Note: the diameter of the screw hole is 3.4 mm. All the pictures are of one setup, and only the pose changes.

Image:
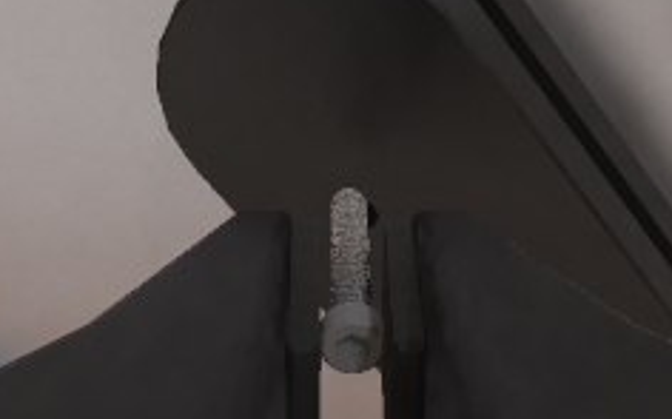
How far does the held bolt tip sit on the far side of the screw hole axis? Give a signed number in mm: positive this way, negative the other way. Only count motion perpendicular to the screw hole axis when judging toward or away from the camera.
-5.4
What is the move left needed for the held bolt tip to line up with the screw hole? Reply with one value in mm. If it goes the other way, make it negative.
-1.2
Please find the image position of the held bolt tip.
(348, 203)

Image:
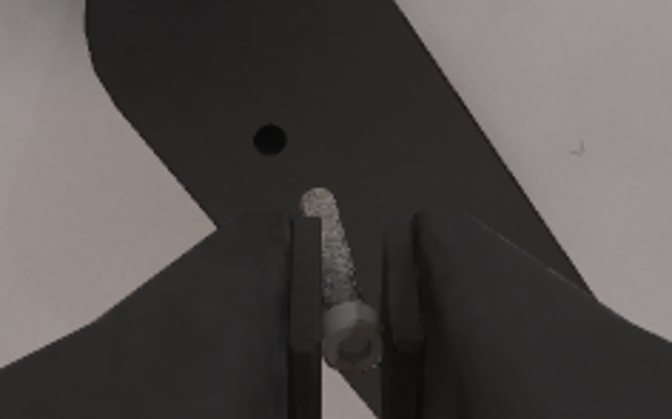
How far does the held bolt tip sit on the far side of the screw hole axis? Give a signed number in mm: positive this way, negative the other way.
-2.1
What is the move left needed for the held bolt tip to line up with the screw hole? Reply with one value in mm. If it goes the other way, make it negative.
+2.2
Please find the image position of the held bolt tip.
(317, 202)

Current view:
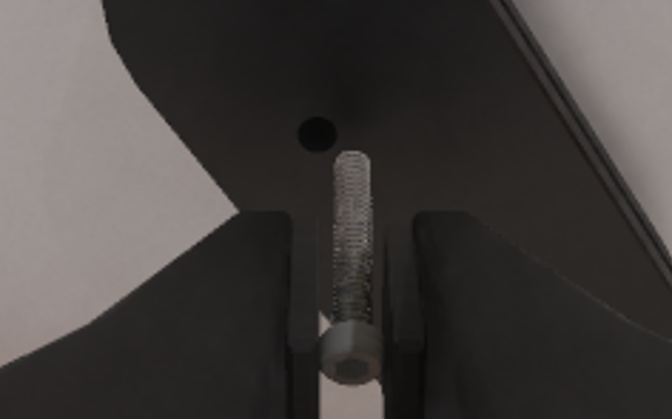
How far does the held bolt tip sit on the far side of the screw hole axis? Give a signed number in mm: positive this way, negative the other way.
+0.7
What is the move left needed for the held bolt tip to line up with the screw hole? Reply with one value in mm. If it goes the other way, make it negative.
+2.9
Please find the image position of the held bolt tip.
(352, 162)

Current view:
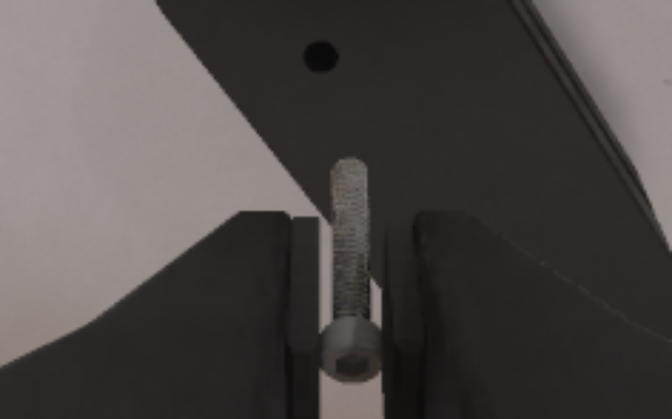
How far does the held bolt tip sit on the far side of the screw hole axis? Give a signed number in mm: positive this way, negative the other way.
+1.1
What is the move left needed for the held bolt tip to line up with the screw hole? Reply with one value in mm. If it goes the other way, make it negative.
+2.5
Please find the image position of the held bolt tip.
(349, 170)

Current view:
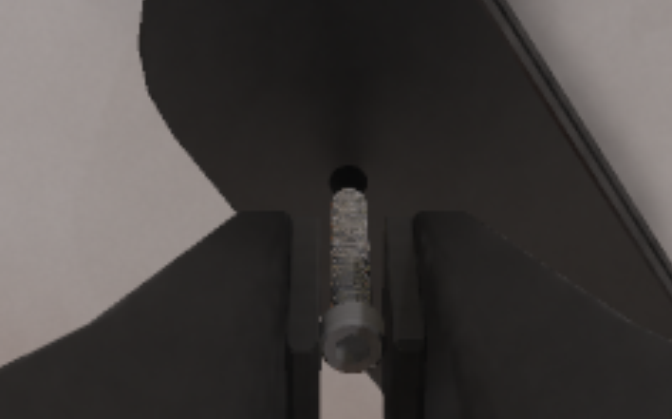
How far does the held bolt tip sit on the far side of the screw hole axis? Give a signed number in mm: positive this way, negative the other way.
0.0
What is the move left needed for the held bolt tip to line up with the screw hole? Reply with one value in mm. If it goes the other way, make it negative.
0.0
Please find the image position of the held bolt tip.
(348, 203)

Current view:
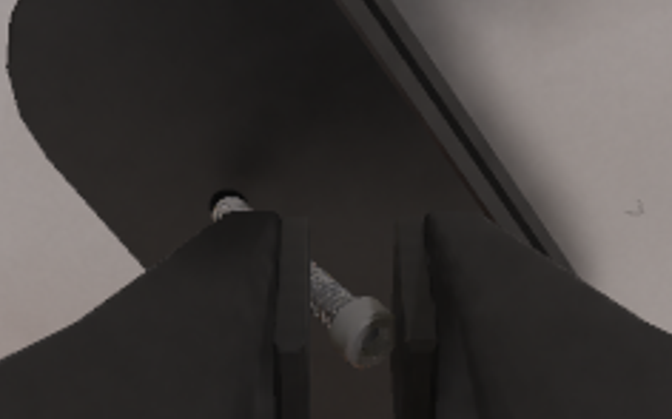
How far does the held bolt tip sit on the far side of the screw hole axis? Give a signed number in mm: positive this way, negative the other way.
-1.3
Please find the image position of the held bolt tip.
(227, 211)

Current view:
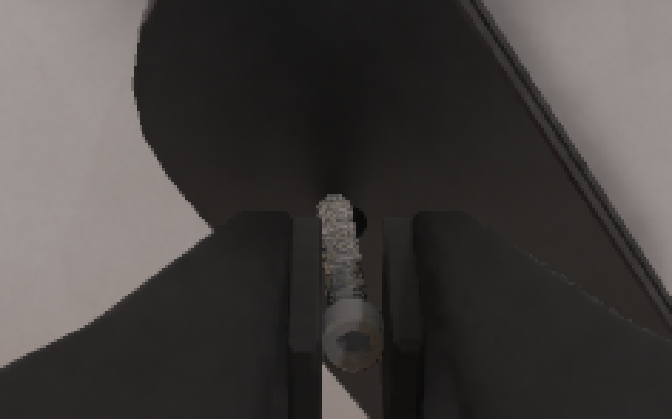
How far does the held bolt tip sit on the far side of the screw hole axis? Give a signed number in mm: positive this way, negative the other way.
-1.5
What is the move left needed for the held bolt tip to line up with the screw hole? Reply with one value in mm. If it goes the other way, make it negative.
-1.1
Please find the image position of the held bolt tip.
(334, 209)

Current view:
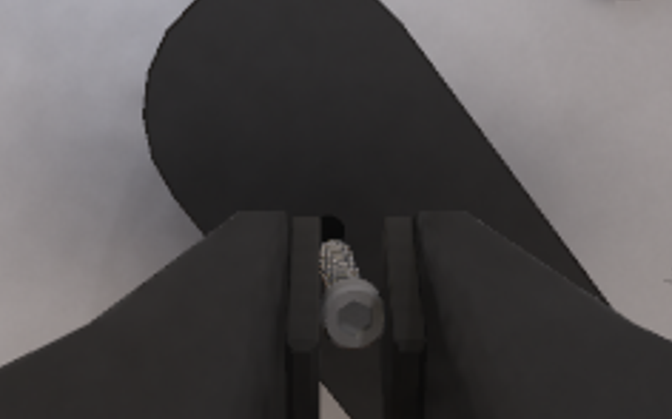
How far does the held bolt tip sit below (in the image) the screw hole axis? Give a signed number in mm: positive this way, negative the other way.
-1.0
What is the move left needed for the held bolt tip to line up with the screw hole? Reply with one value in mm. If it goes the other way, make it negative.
0.0
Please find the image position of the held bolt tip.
(334, 256)
